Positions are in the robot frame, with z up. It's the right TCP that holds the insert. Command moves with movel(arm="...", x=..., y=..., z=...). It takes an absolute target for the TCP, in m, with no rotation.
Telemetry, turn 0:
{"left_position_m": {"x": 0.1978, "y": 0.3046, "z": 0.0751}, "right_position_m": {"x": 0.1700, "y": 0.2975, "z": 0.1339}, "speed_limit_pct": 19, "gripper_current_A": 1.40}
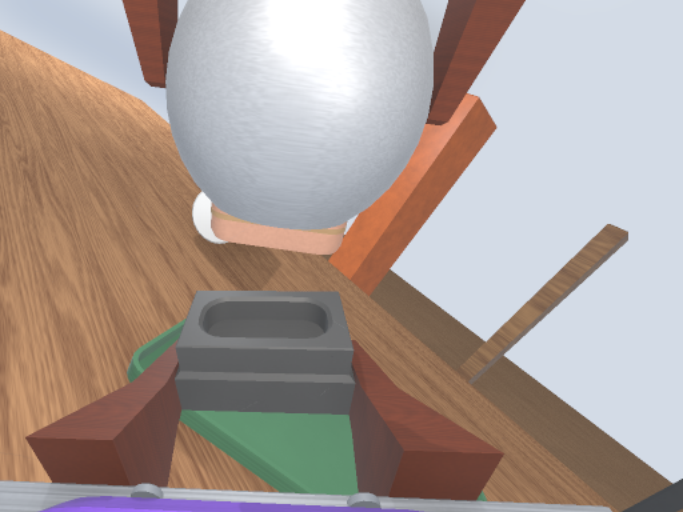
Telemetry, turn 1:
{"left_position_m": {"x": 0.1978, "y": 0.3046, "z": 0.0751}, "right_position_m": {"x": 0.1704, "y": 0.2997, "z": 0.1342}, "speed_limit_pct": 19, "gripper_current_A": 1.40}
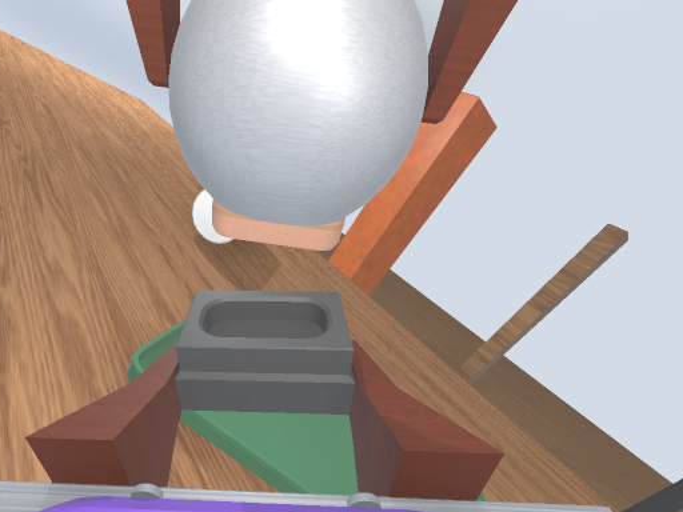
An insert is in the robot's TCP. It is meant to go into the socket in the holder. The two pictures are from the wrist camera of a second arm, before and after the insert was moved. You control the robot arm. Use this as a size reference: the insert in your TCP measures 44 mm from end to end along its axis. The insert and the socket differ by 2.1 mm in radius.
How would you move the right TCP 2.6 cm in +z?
movel(arm="right", x=0.1704, y=0.2997, z=0.1602)
